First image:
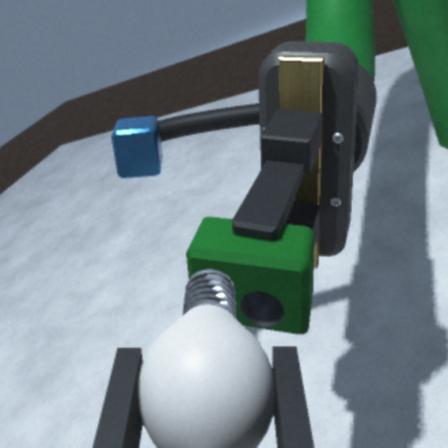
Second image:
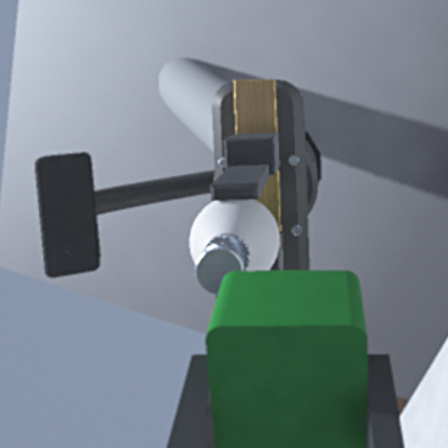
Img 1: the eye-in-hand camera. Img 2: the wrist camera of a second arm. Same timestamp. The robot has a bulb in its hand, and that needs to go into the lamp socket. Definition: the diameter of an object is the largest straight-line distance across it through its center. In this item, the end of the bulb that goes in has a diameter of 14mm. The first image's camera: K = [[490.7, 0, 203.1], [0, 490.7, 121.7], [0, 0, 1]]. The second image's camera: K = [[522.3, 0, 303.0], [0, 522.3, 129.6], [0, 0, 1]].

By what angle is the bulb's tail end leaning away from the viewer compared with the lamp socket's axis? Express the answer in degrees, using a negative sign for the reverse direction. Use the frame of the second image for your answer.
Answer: 14

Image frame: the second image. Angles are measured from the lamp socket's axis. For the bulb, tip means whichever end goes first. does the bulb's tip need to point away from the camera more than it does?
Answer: yes

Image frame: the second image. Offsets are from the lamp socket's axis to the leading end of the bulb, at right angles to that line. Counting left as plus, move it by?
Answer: -26.8 mm

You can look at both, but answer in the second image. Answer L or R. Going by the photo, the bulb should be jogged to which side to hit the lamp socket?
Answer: R

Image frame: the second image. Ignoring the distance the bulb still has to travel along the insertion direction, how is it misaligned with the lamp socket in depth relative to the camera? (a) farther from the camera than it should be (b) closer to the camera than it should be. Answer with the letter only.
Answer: b

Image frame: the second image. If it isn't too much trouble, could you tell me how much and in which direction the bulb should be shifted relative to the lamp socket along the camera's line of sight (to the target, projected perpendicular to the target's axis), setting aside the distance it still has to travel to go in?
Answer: 5.5 mm away from the camera
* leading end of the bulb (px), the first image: [210, 288]
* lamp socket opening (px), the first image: [262, 309]
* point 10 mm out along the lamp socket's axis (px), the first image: [256, 332]
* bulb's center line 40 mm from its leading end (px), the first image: [205, 425]
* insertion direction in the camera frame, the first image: [0.28, -0.39, 0.88]
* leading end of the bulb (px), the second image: [219, 271]
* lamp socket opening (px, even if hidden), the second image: [312, 358]
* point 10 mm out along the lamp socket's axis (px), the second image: [312, 330]
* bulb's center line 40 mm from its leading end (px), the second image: [238, 233]
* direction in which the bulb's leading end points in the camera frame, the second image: [-0.01, 0.06, -1.00]
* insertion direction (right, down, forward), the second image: [-0.02, 0.30, -0.95]
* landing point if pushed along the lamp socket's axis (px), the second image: [202, 323]
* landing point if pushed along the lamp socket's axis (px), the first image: [228, 241]

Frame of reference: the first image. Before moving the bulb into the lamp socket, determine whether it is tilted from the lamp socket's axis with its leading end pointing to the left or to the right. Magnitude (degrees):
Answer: left, 13°

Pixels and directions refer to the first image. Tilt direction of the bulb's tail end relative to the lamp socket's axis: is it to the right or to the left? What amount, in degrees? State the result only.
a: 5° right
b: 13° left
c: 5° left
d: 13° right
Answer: d
